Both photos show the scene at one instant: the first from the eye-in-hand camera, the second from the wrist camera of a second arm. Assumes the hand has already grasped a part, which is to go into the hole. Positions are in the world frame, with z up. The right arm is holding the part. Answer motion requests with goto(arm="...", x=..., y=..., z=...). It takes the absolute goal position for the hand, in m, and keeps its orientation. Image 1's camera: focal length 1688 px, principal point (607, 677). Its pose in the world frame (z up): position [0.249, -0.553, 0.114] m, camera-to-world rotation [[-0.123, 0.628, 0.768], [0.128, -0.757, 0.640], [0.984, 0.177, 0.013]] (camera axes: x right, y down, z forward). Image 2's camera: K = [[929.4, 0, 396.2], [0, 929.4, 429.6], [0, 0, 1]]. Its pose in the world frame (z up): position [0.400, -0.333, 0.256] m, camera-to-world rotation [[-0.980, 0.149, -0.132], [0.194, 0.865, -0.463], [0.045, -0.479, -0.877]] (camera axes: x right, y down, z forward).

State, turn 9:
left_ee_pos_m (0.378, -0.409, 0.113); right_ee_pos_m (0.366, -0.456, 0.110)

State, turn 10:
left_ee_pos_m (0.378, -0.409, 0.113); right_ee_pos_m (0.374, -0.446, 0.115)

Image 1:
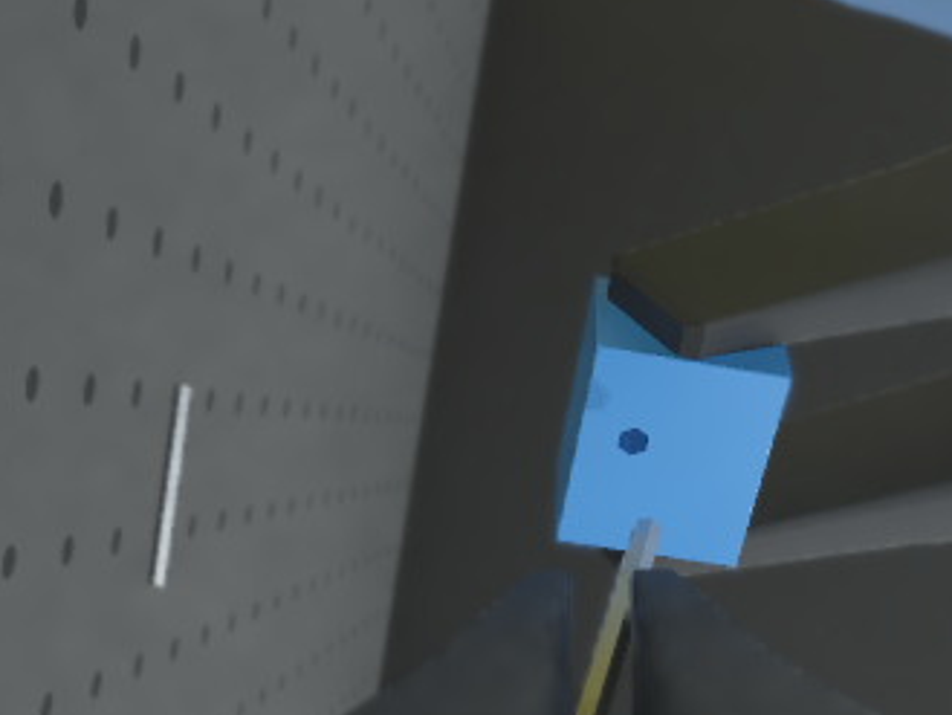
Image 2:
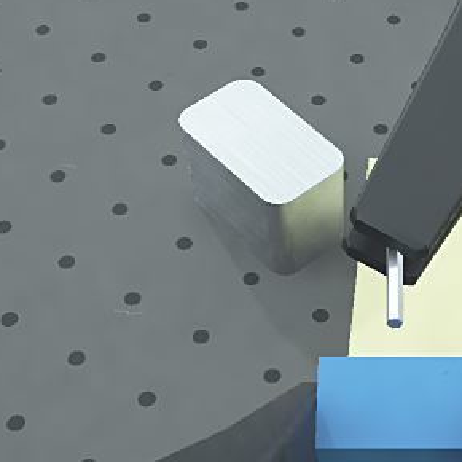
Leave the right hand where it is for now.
goto(arm="right", x=0.374, y=-0.446, z=0.115)
